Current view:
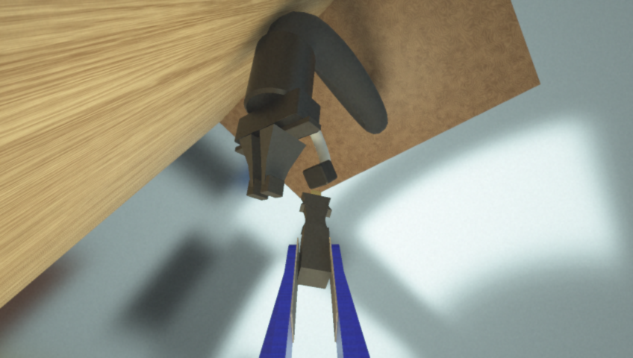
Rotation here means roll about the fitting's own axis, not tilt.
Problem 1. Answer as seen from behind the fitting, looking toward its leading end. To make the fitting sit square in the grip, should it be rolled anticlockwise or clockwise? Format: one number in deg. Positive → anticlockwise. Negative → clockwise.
13
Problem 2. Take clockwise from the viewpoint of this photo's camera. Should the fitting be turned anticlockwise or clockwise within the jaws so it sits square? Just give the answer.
Anticlockwise
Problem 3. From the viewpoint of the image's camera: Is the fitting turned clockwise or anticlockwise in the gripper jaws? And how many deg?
13° clockwise
